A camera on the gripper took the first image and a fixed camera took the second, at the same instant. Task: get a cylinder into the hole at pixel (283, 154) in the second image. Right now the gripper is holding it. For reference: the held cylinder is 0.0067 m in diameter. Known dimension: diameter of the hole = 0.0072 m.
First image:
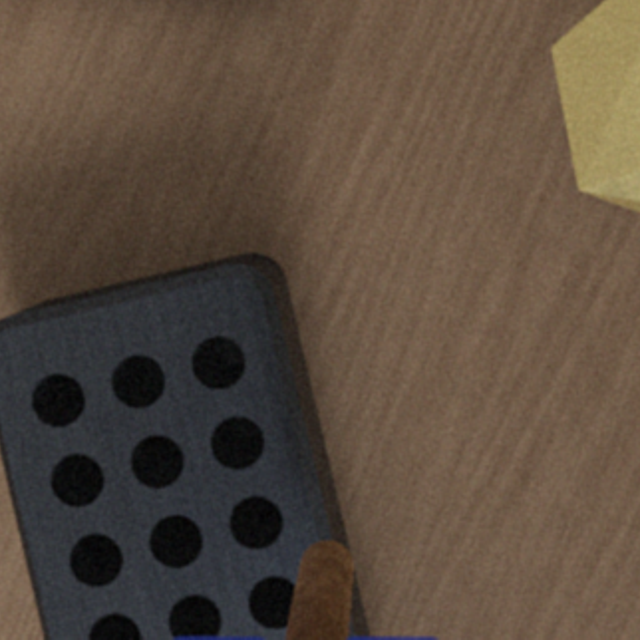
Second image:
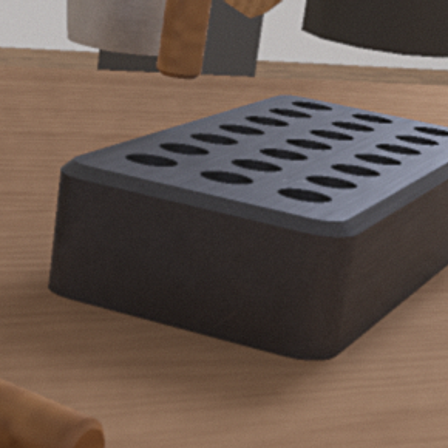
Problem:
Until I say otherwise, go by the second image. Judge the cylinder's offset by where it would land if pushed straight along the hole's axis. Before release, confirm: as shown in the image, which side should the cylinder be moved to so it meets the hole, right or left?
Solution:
Right

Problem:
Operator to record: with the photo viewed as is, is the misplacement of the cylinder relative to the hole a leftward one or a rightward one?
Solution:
Leftward

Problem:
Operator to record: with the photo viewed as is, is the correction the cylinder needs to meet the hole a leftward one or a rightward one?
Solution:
Rightward

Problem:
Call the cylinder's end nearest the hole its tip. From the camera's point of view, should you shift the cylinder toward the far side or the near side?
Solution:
The near side
